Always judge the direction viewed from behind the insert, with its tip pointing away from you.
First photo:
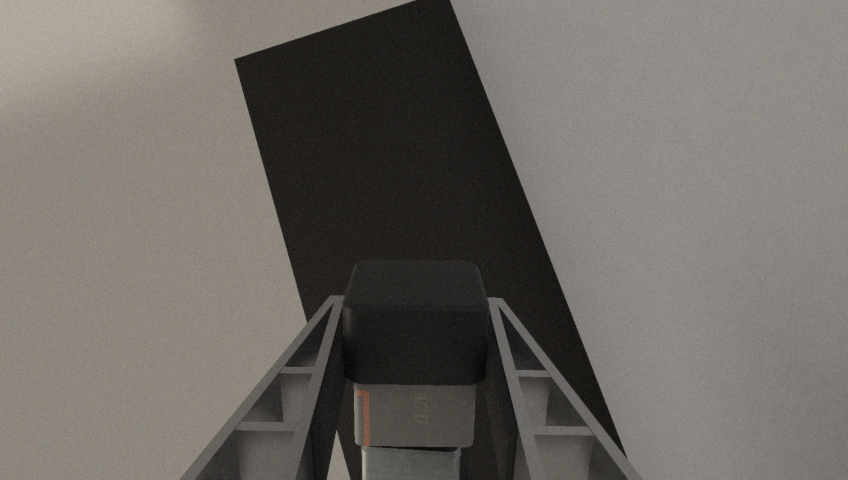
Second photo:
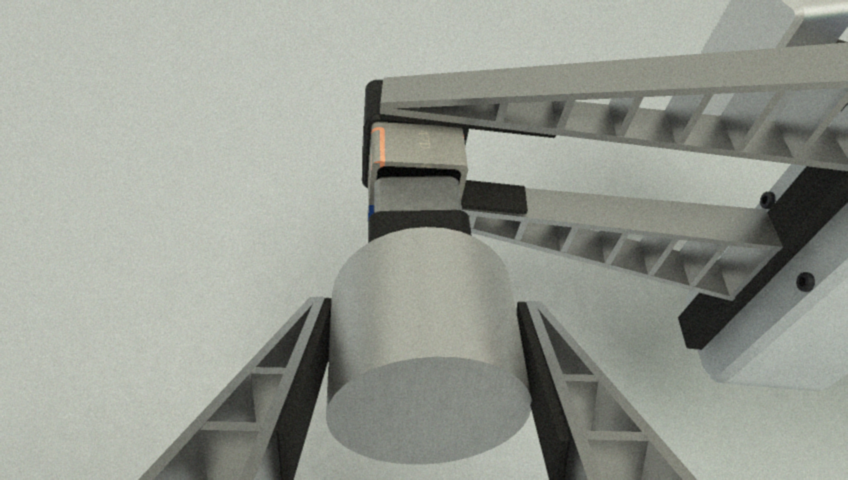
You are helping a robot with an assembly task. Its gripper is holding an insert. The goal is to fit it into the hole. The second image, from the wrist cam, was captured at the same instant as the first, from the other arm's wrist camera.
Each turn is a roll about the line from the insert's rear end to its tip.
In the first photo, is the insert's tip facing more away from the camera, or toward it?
toward
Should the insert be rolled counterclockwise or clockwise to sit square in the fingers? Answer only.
counterclockwise
